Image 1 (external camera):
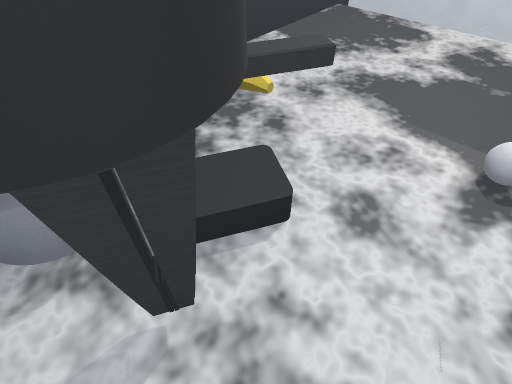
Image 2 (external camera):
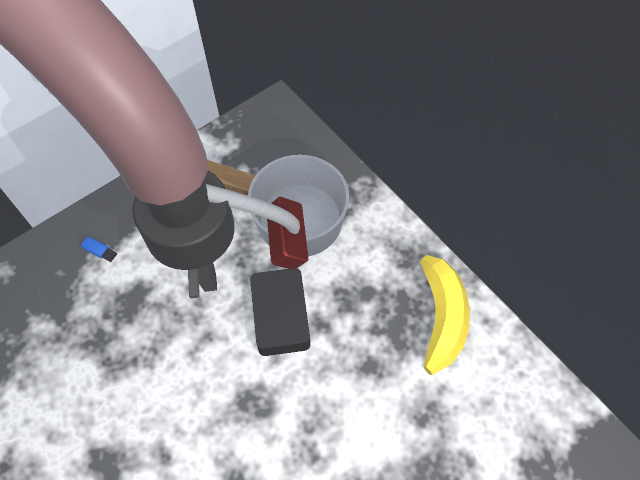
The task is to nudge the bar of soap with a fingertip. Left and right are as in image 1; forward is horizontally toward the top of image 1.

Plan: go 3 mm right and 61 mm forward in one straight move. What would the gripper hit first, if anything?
The bar of soap
